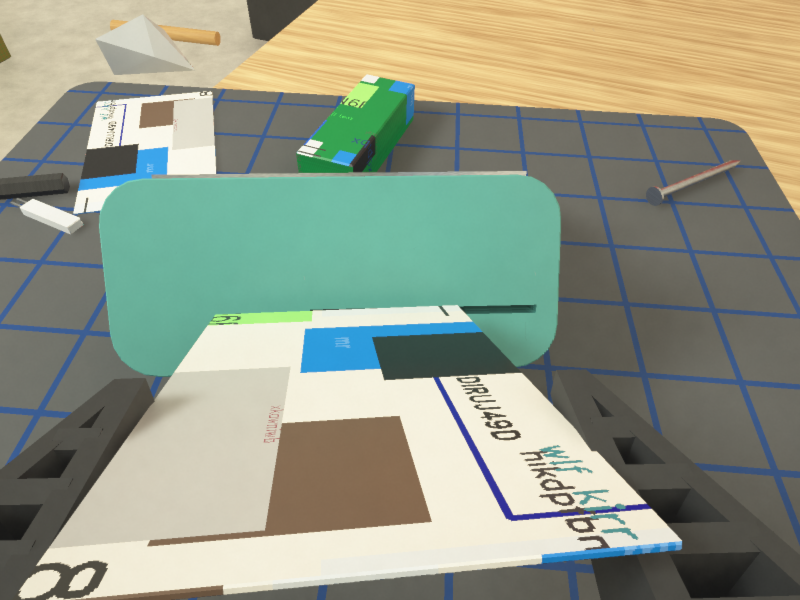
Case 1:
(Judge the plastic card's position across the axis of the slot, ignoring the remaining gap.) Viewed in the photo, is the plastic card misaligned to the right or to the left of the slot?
Left
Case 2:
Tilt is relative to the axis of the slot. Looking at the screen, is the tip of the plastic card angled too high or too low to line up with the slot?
Too high
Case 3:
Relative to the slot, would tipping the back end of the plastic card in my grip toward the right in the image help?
No
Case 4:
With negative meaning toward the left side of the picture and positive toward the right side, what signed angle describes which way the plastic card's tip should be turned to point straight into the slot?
+5°
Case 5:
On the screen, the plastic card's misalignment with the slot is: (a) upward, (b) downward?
(a) upward
